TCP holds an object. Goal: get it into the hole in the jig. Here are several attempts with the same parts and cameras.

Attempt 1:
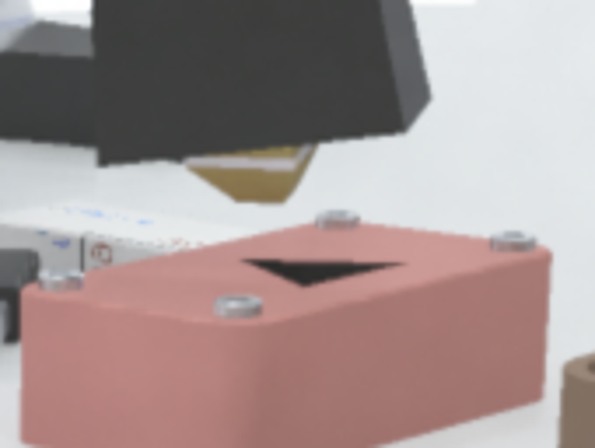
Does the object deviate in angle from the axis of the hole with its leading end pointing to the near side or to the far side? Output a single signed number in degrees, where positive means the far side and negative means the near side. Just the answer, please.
4
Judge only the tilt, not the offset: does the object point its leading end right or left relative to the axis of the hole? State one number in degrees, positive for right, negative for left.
9
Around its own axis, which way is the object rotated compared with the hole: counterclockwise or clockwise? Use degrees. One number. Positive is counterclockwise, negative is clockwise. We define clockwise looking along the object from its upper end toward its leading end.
26
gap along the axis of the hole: 10 mm

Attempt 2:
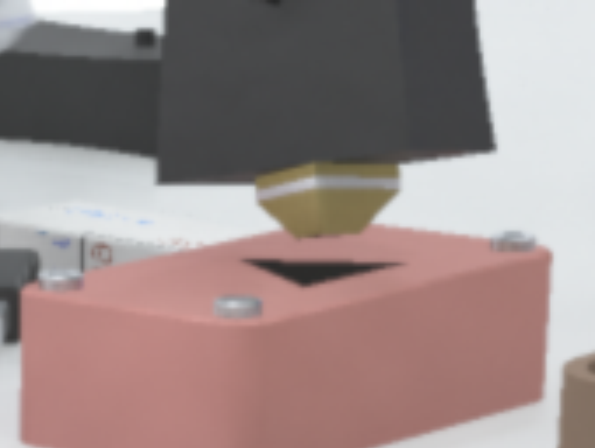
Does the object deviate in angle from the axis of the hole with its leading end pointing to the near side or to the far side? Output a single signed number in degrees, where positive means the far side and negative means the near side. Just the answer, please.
-13
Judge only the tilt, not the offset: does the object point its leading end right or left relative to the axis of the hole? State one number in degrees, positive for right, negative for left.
5
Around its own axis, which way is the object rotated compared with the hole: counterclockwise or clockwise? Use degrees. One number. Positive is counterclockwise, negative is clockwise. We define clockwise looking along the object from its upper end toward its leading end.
2
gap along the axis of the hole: 5 mm

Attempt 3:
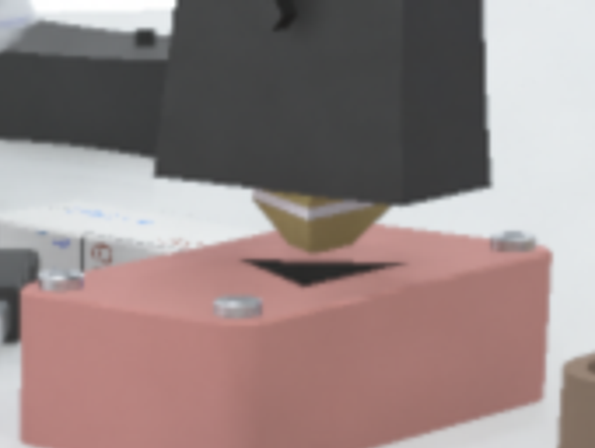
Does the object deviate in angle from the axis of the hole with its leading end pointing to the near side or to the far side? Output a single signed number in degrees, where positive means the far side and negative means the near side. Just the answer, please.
0
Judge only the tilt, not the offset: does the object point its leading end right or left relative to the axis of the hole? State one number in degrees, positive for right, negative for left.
0
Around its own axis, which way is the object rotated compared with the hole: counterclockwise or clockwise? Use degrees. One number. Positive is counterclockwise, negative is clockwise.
0
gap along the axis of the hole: 3 mm

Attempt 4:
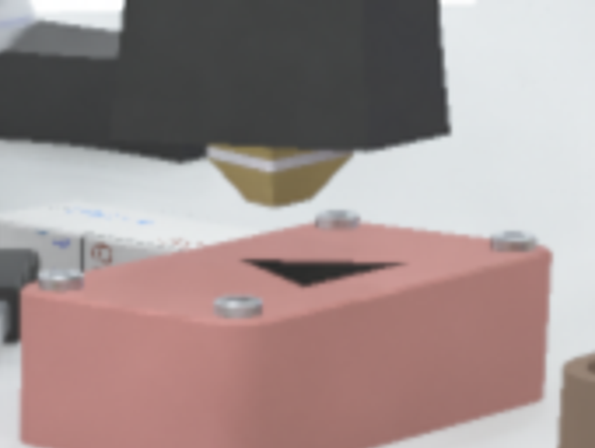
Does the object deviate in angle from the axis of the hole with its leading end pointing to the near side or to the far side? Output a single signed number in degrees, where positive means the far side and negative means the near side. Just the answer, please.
-2
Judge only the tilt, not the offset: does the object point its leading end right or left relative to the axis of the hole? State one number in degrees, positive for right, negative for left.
2
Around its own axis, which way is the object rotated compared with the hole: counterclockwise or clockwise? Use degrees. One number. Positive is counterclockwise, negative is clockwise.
3
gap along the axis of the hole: 9 mm

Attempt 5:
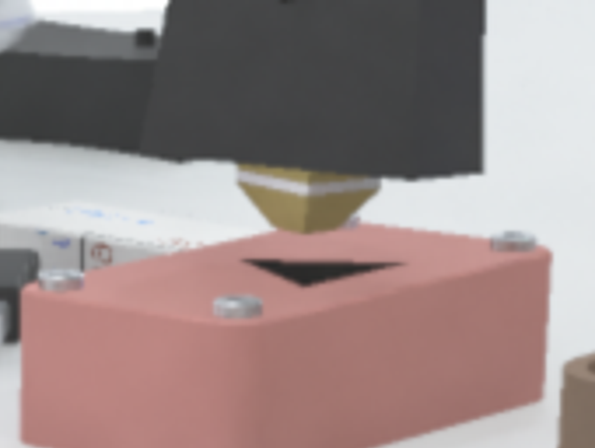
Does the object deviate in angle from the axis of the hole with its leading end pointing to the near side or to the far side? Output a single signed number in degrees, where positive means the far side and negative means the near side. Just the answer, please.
-4
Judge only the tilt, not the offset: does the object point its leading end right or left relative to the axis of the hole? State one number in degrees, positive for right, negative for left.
-3
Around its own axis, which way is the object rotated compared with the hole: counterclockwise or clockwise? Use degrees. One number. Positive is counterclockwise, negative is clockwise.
7
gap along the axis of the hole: 6 mm
